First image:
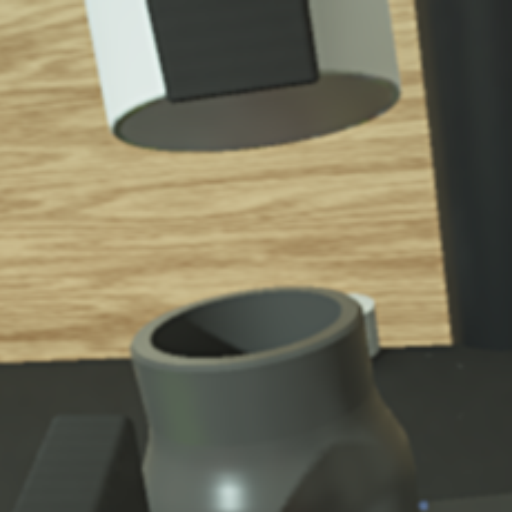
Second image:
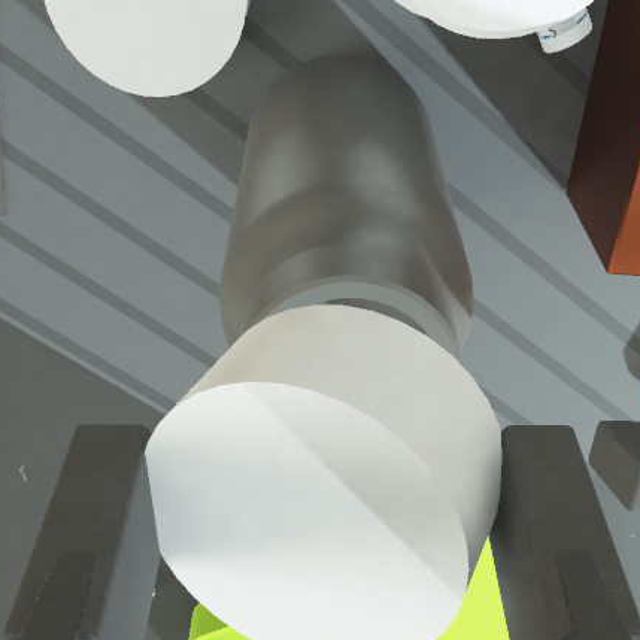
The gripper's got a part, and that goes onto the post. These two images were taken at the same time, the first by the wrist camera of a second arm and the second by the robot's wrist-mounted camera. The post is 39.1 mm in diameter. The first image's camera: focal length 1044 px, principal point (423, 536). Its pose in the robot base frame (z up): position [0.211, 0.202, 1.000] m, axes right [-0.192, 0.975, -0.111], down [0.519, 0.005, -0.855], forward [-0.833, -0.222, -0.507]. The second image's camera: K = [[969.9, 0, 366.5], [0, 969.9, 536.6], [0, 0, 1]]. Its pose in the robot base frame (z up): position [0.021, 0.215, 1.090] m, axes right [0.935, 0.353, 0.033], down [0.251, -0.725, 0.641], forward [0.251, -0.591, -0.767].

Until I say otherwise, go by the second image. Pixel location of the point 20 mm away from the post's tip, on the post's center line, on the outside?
(352, 451)
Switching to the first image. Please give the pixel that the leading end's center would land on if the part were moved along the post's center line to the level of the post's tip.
(294, 314)
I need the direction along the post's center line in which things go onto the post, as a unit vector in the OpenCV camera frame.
[0.11, 0.85, 0.51]
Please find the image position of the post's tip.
(246, 322)
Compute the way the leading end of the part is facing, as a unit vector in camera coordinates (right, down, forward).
[0.15, 0.97, 0.17]
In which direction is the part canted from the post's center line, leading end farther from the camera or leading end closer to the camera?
closer
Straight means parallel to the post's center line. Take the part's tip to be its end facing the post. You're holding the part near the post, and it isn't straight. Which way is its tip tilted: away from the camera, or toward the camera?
toward
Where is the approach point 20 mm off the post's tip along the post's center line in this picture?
(221, 199)
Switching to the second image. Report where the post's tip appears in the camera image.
(349, 384)
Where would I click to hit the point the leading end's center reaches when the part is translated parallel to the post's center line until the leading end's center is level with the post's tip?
(349, 342)
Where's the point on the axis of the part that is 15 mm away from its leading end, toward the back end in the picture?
(314, 511)
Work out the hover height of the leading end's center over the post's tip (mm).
31
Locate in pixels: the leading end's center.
(353, 450)
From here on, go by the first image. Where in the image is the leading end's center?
(258, 117)
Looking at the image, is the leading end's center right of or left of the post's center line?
right
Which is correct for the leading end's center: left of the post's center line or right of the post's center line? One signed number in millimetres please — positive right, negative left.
8
